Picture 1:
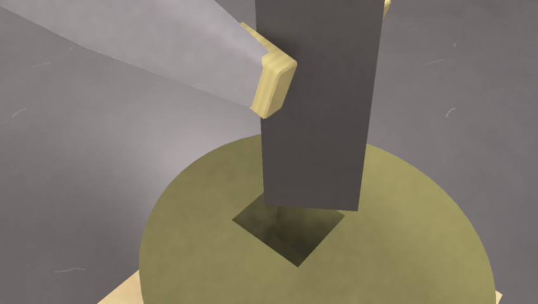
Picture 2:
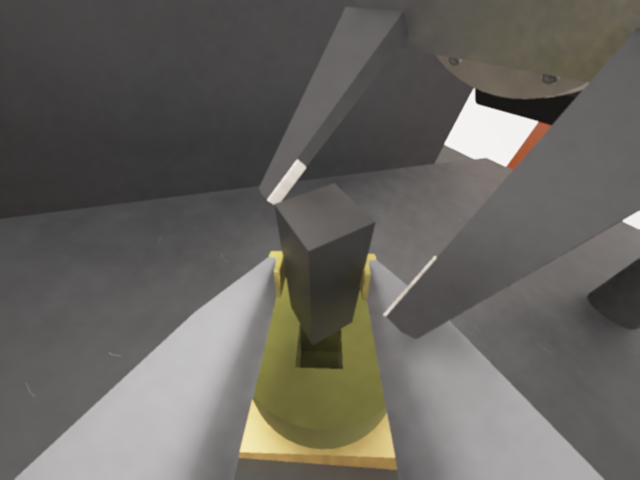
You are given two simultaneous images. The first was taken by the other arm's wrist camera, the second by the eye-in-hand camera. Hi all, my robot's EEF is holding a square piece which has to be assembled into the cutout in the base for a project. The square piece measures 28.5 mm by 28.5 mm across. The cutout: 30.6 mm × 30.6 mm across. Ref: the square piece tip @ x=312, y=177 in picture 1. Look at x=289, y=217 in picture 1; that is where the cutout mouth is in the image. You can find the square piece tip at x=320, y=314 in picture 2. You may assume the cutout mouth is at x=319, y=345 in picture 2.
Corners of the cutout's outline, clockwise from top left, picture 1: x=231, y=219, x=282, y=176, x=345, y=215, x=297, y=267
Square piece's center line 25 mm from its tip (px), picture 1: x=315, y=114
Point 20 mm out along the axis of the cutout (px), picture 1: x=295, y=181
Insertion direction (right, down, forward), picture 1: [-0.07, 0.73, 0.68]
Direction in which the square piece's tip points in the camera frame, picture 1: [0.03, 0.78, 0.62]
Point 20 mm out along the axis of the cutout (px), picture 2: x=320, y=329
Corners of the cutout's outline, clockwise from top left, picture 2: x=299, y=324, x=341, y=325, x=342, y=369, x=295, y=367
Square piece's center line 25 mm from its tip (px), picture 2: x=321, y=294
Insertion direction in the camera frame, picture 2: [-0.01, 0.77, 0.64]
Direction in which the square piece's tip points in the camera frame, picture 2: [-0.01, 0.68, 0.73]
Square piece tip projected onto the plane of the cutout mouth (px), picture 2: x=320, y=336
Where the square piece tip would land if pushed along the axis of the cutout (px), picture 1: x=302, y=227

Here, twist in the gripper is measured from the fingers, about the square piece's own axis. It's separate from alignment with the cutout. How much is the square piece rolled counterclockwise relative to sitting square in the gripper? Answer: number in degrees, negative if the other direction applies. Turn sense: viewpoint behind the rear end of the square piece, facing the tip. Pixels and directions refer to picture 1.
+32

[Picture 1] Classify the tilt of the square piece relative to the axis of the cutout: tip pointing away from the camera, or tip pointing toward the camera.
Toward

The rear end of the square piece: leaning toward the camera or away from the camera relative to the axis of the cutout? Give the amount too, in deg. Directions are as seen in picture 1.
4 degrees away

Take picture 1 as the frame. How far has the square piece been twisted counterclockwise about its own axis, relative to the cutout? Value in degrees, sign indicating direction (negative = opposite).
+32

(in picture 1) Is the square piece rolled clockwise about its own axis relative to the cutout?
No

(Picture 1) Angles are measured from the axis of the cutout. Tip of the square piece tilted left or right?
Right

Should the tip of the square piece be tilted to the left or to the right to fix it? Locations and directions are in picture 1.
The tip should be tilted to the left.

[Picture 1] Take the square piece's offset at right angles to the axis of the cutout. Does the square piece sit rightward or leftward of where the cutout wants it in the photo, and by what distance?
Rightward, 5.5 mm

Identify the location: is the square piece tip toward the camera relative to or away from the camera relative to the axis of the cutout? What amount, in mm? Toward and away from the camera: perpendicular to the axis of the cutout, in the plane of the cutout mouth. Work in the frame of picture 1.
3.4 mm toward

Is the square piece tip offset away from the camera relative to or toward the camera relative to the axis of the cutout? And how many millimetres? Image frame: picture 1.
3.4 mm toward
